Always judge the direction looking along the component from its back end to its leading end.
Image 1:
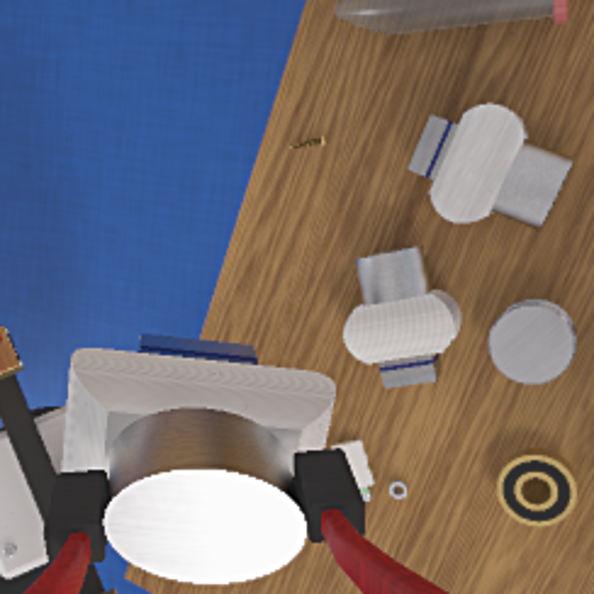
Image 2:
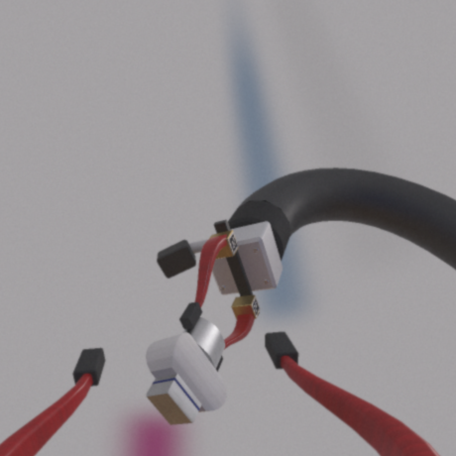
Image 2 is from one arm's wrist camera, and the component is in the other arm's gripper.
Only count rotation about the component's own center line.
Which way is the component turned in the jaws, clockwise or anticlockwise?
clockwise
